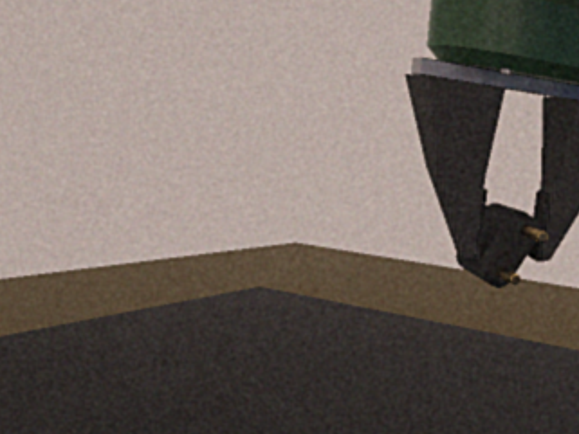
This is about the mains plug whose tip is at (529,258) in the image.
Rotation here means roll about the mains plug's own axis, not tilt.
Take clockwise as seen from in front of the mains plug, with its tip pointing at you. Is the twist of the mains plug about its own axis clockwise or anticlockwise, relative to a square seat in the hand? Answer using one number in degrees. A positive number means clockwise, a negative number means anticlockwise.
29
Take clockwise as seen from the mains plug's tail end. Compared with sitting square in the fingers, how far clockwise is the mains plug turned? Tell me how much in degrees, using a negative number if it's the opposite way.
-29
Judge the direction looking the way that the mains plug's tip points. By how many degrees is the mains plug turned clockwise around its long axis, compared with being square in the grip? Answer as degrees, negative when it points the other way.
-29
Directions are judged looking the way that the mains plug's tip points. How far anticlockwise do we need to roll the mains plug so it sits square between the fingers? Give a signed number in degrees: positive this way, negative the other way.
-29
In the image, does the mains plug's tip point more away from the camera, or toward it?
Toward
